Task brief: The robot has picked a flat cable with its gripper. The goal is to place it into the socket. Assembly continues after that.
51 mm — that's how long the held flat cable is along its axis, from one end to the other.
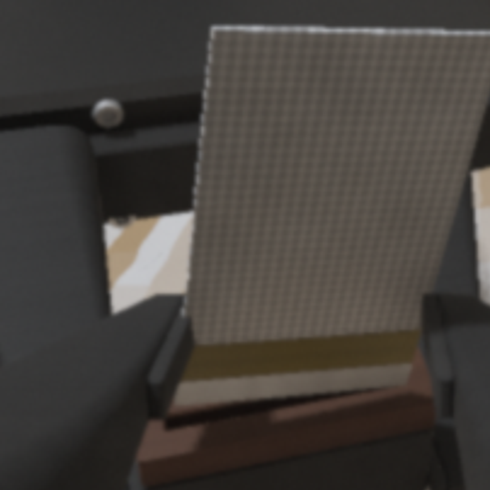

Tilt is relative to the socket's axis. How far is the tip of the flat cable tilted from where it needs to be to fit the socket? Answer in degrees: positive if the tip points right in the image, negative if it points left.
-7°
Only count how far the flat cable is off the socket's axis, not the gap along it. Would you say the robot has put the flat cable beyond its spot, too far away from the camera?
No
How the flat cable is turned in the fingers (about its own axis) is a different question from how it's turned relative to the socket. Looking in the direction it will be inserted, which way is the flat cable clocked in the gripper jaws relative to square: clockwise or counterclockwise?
Counterclockwise
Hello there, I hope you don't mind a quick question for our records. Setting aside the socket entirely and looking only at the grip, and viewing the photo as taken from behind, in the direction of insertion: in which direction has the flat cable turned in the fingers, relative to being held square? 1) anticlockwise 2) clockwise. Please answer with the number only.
1
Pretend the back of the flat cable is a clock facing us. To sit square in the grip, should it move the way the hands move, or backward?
It should move the way the hands move, 14°.
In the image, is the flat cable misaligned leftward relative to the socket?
No
